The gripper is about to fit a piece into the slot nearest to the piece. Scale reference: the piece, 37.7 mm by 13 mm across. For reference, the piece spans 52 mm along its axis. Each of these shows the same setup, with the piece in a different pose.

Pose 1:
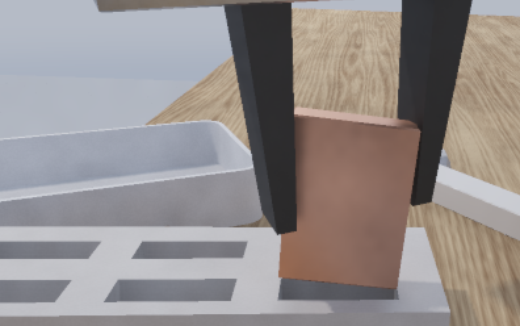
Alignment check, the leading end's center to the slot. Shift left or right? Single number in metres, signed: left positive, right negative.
0.000

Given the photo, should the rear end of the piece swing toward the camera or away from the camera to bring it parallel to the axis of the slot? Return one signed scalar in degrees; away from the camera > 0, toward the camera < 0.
-4.0

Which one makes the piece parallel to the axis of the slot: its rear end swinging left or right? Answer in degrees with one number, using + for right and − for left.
-5.5

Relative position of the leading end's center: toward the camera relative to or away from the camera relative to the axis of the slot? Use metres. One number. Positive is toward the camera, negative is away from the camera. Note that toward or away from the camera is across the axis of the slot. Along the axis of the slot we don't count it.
0.000

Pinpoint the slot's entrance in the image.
(338, 288)

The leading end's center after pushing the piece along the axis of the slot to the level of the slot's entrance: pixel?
(338, 288)

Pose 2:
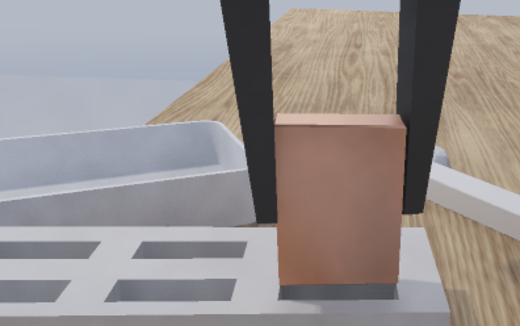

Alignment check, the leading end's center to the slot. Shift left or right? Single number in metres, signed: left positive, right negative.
0.000

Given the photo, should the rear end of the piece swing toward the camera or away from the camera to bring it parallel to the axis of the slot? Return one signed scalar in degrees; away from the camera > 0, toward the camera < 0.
0.0

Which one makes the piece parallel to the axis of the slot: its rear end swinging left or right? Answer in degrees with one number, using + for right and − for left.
0.0

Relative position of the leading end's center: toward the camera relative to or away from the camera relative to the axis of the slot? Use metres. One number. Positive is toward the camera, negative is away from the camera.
0.000

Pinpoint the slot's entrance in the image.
(338, 288)

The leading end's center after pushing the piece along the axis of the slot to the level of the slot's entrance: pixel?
(338, 288)

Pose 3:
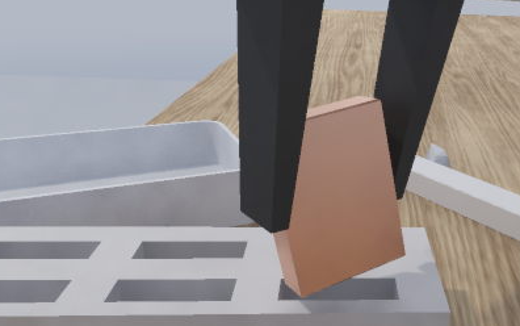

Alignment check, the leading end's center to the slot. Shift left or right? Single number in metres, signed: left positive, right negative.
0.003

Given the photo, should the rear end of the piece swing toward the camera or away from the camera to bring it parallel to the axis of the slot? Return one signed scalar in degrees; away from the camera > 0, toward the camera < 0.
-3.6

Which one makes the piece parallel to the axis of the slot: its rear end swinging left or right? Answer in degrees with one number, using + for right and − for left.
10.9

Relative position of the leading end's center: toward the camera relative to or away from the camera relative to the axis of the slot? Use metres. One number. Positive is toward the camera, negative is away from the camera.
0.002

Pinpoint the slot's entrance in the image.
(338, 288)

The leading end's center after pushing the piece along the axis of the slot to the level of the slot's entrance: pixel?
(346, 291)
